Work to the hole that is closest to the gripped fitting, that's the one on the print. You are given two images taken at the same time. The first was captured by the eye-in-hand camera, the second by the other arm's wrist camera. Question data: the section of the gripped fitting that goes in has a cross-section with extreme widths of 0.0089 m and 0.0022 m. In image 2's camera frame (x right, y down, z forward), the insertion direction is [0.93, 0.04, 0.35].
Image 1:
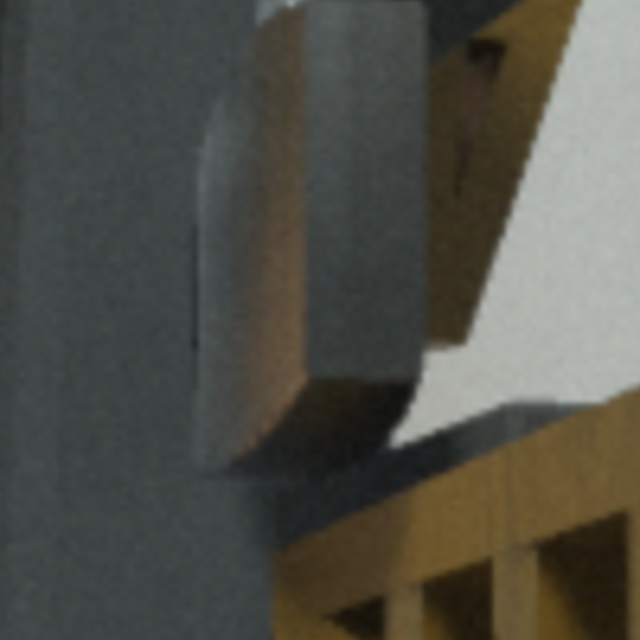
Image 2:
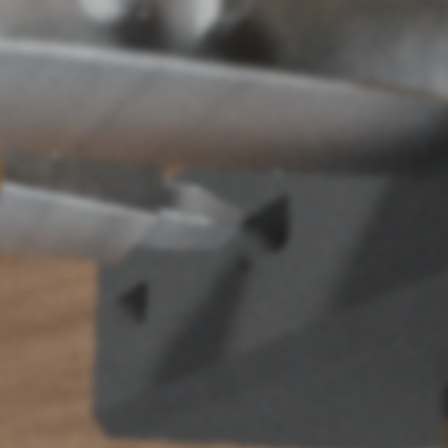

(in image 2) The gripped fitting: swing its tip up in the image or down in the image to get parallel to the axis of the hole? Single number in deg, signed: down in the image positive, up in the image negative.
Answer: -6
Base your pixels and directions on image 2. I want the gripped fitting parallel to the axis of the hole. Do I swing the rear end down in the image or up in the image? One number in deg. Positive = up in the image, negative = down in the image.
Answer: -6
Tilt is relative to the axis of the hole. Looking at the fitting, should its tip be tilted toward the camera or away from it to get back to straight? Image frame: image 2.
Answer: away
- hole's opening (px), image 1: (228, 309)
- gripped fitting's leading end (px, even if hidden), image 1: (228, 340)
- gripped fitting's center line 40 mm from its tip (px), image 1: (357, 195)
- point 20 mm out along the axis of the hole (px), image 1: (339, 219)
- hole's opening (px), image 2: (263, 232)
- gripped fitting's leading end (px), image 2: (230, 230)
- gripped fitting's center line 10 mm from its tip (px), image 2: (82, 199)
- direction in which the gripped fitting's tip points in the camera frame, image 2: [0.94, 0.16, 0.28]
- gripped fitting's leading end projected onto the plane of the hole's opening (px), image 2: (254, 232)
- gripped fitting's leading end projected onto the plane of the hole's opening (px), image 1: (220, 346)
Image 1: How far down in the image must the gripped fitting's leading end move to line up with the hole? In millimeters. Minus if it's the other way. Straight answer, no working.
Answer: -1.9
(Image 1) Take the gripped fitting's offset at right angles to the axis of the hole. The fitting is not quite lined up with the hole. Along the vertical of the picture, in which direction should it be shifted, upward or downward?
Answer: Upward
